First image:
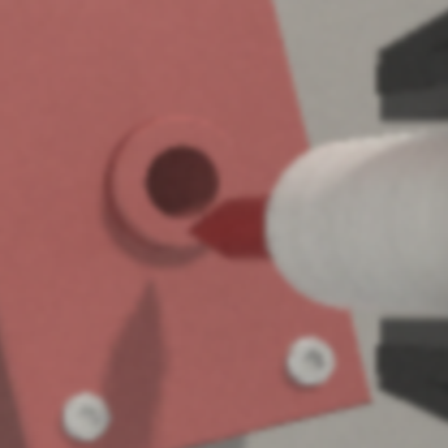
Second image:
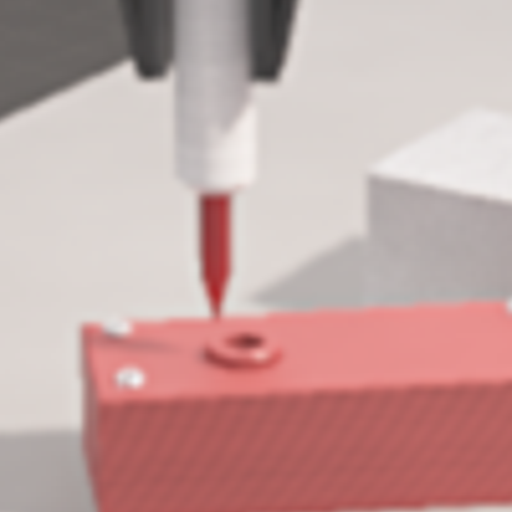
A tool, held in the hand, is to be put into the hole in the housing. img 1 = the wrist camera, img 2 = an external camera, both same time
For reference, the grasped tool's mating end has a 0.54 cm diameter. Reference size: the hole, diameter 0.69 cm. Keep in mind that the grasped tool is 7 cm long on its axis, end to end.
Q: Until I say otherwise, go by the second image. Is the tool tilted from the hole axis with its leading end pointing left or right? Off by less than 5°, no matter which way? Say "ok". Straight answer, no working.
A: ok
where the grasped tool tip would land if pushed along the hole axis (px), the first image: (174, 231)
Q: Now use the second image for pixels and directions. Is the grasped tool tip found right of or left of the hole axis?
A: left
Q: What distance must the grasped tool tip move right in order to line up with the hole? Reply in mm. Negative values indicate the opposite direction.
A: 4
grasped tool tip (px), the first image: (191, 230)
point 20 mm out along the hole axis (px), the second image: (243, 223)
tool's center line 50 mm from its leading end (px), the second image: (212, 18)
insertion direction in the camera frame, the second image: [0.01, 0.94, 0.35]
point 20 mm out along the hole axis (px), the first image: (300, 169)
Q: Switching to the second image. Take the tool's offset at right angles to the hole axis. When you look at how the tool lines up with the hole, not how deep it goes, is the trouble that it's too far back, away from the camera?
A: Yes
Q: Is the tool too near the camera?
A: No
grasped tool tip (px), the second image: (216, 320)
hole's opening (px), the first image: (182, 182)
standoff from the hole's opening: 3 mm
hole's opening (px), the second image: (244, 341)
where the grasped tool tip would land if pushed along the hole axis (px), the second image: (216, 339)
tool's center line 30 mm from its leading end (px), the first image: (393, 223)
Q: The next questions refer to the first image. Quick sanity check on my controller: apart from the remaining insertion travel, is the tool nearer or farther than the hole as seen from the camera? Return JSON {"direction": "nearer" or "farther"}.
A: {"direction": "nearer"}
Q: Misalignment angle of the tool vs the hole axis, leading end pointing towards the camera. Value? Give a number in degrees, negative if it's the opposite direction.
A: 0
